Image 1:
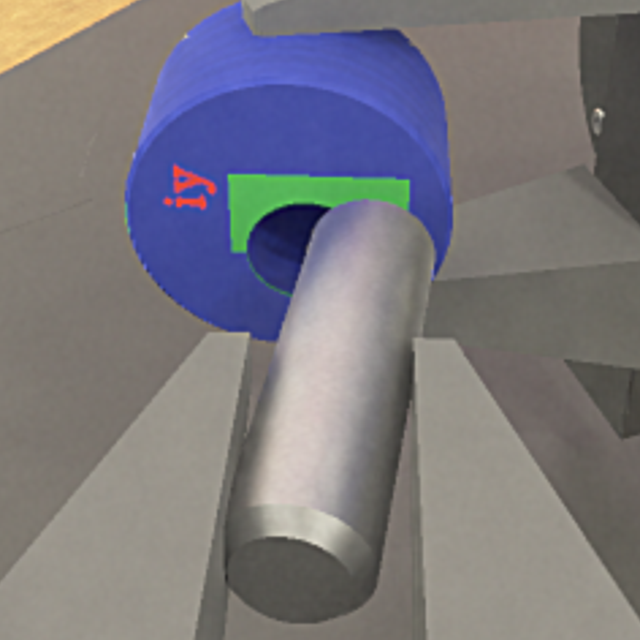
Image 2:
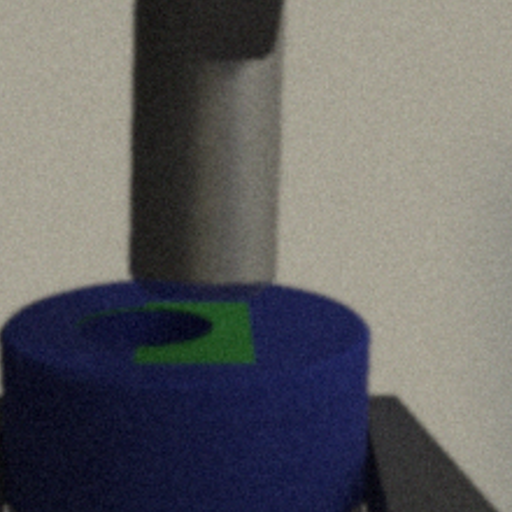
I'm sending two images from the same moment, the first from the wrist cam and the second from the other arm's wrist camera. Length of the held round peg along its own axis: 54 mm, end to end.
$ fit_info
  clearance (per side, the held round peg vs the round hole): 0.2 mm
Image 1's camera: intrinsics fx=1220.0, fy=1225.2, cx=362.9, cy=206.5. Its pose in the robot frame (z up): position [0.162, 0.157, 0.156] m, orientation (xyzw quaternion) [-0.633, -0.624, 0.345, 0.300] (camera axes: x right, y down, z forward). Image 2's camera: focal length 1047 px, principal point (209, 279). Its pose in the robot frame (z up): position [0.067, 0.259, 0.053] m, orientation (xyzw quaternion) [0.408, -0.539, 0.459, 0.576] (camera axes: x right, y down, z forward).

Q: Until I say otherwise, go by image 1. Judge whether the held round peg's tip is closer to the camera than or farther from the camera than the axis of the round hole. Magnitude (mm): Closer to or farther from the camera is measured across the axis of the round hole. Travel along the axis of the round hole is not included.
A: 7.0 mm closer
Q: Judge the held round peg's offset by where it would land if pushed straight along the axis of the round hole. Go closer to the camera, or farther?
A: Farther.
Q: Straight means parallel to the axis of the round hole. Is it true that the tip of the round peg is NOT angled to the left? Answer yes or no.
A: yes
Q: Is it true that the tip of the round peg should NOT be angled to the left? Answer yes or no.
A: no
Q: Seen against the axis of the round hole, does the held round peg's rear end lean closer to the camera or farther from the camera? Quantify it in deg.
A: 1.4 deg closer
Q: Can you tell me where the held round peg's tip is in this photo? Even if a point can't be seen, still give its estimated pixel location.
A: (374, 243)
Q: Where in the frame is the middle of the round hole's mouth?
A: (306, 251)
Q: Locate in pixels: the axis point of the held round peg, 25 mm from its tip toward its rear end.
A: (342, 372)
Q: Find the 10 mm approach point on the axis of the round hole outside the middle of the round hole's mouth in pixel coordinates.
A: (301, 299)
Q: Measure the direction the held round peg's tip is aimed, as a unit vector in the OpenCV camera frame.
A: [0.15, -0.55, 0.82]
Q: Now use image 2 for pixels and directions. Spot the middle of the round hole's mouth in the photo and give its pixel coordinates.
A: (145, 325)
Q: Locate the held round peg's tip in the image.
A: (201, 293)
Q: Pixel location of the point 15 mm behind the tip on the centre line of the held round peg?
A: (205, 152)
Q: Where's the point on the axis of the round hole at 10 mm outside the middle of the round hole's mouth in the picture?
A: (143, 242)
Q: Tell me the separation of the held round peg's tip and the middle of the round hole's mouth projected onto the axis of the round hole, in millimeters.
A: 6.4
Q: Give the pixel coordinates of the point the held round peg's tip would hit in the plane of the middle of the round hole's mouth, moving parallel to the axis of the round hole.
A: (201, 350)
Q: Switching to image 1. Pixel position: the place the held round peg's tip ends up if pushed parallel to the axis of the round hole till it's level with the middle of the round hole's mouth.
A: (375, 213)
